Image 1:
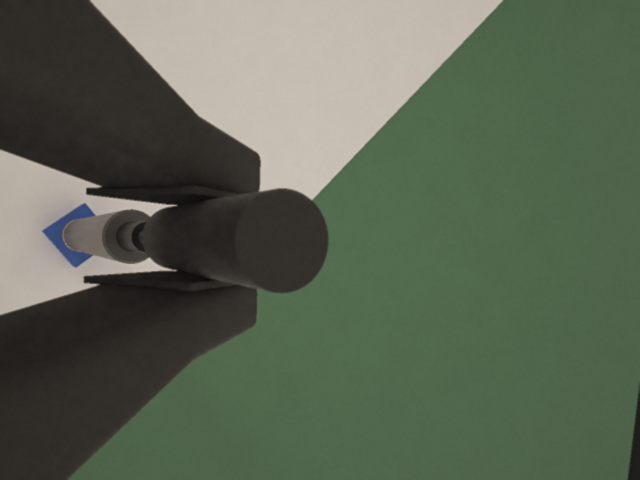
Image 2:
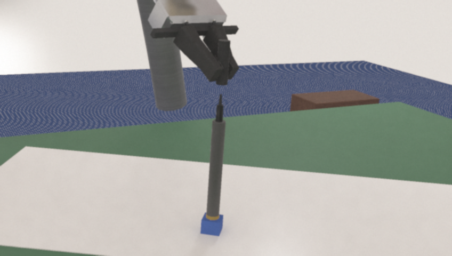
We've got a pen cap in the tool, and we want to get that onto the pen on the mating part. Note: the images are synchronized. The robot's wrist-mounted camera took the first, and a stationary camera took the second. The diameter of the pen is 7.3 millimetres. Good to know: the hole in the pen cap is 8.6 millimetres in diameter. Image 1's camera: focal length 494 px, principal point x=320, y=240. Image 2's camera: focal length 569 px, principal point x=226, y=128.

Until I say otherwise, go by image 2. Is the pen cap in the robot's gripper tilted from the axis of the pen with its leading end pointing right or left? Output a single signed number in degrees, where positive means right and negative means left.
0

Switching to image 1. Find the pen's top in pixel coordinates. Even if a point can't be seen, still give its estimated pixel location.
x=160, y=237

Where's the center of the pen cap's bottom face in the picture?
x=174, y=237

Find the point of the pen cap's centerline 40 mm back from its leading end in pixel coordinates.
x=277, y=240

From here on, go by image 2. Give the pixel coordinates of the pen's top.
x=220, y=94

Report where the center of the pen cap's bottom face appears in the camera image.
x=221, y=84

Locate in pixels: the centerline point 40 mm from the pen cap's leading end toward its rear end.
x=224, y=42

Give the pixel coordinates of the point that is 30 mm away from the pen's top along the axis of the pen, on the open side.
x=223, y=63

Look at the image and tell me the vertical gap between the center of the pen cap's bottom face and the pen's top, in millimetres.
9.9 mm

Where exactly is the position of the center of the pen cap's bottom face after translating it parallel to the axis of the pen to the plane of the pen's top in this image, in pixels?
x=220, y=94

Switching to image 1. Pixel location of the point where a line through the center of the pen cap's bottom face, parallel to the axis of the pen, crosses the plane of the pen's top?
x=160, y=237
